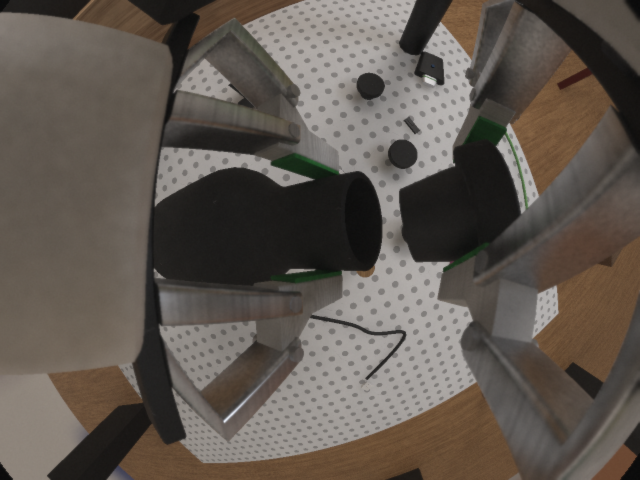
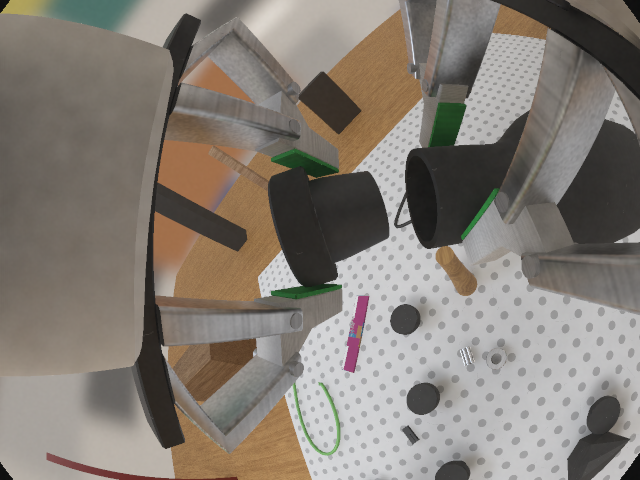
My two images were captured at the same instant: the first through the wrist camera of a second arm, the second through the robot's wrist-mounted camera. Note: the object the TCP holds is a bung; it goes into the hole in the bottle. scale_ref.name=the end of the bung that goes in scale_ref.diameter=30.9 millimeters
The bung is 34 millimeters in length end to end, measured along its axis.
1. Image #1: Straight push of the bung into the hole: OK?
No. Tilt the bung's rear end 8.2° down in the image and 3.1° closer to the camera, pivoting on its leading end. Move the bung 3 mm up in the image and 3 mm closer to the camera. Then push it straight in.
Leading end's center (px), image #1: (410, 225)
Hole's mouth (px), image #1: (365, 220)
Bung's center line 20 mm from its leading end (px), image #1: (465, 212)
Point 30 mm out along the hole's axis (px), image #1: (449, 214)
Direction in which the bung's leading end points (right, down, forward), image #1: [-0.82, 0.19, 0.54]
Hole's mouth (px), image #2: (420, 199)
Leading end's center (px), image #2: (376, 204)
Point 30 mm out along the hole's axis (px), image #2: (338, 210)
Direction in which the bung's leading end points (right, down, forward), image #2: [0.95, -0.29, -0.08]
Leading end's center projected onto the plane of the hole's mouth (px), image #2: (416, 199)
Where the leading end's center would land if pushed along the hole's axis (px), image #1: (369, 227)
